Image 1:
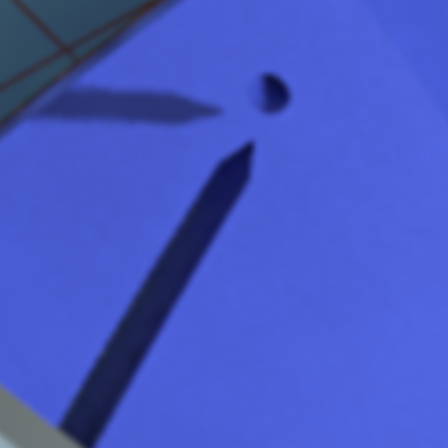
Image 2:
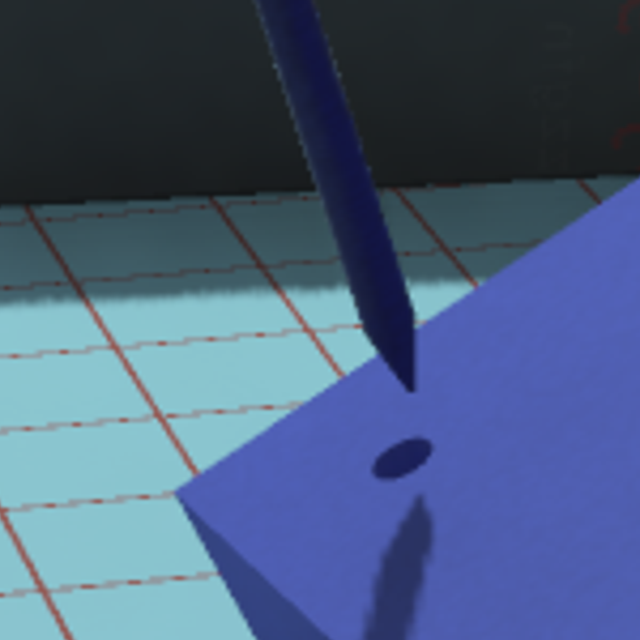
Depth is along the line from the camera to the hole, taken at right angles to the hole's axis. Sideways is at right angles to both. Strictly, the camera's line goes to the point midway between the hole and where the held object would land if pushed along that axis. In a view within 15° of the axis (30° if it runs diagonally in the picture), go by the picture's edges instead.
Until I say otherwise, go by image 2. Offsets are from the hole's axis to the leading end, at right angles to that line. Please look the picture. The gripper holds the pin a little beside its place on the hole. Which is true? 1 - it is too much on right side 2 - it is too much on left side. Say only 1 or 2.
1
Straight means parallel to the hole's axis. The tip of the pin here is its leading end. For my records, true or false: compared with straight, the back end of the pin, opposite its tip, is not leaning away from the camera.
True
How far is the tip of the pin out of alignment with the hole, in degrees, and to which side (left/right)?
8 degrees, left
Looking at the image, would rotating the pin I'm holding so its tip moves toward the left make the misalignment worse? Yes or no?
Yes
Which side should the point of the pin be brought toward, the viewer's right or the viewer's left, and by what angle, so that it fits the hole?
The viewer's right, 8°
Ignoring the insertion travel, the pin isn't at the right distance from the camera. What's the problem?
It's too close to the camera.
